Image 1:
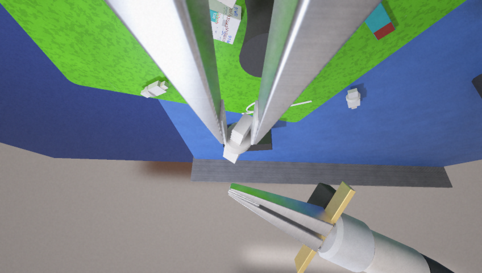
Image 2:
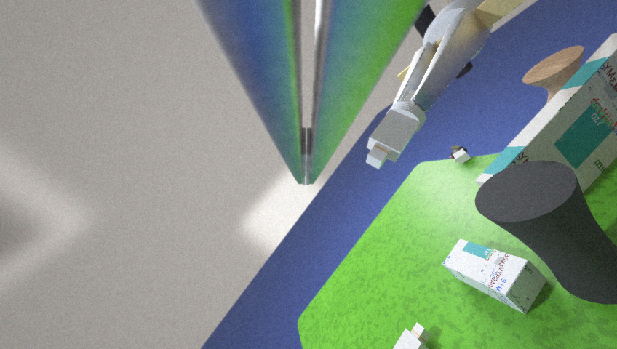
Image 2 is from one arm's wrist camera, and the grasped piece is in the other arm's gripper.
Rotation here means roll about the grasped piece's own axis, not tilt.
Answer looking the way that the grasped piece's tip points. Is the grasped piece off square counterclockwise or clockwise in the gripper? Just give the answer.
clockwise
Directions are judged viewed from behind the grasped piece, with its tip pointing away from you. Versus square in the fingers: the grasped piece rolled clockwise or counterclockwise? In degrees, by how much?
clockwise, 30°
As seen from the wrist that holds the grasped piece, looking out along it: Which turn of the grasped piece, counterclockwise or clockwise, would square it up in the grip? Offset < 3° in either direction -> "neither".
counterclockwise
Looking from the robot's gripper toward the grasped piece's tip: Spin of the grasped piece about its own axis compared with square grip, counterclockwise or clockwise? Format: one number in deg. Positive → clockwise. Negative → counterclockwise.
30
